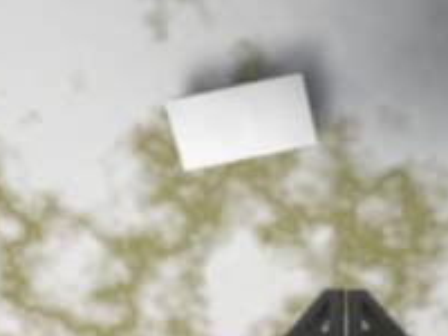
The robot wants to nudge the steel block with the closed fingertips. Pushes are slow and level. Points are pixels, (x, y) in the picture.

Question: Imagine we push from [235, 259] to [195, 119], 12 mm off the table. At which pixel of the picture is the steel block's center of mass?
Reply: [246, 119]

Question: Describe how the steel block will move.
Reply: It slides, and turns clockwise by about 35° (seen from above).
